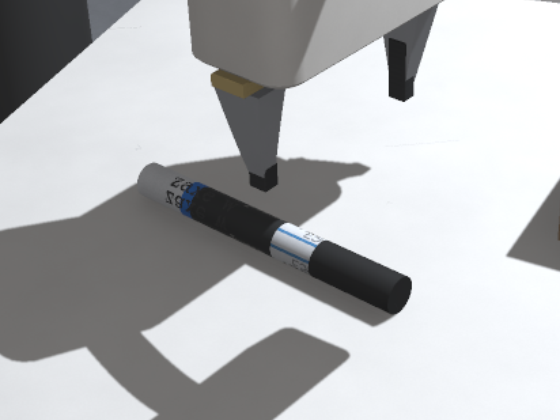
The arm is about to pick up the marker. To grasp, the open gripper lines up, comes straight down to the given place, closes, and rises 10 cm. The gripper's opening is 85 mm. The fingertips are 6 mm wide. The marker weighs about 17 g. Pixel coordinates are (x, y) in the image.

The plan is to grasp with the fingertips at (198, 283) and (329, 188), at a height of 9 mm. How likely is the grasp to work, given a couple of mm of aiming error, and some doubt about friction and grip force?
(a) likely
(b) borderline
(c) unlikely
b
